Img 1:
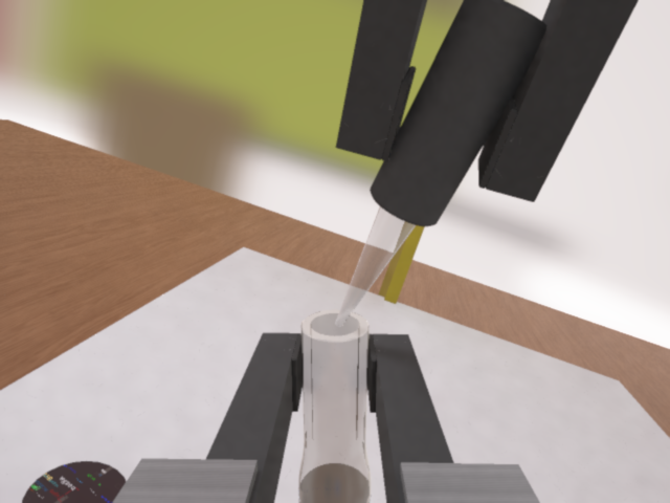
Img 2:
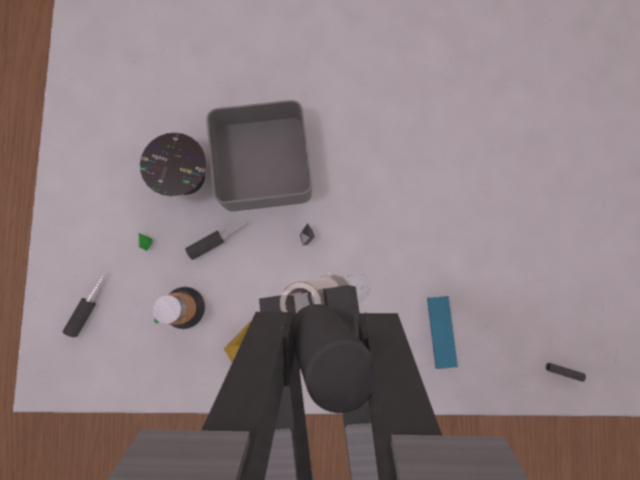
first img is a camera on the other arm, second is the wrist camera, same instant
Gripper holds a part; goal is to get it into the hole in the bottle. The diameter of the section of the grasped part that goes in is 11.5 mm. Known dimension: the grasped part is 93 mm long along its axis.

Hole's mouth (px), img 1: (335, 324)
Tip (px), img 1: (338, 324)
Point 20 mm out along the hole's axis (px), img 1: (335, 264)
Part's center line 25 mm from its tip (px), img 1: (373, 260)
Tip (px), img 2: (302, 306)
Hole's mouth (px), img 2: (300, 303)
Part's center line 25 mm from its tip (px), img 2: (309, 318)
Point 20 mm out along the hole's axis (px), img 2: (285, 308)
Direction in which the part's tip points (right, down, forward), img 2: [-0.16, -0.05, 0.99]
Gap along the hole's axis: 0.001 m
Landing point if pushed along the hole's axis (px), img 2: (302, 306)
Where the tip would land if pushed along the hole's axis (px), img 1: (338, 326)
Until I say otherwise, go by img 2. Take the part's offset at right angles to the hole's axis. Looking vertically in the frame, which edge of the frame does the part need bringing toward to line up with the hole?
The top edge
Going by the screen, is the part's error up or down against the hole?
The error is down on the screen.
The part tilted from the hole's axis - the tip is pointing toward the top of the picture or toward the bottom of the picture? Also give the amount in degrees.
13° up
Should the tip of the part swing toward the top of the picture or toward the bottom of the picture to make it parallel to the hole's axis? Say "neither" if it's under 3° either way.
Down
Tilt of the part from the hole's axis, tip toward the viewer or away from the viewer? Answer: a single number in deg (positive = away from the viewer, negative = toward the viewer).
22
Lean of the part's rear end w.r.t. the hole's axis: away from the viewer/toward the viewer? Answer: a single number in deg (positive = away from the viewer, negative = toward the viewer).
-22
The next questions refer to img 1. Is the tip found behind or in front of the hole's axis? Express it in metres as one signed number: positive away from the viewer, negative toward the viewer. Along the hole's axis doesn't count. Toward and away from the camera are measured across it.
-0.001
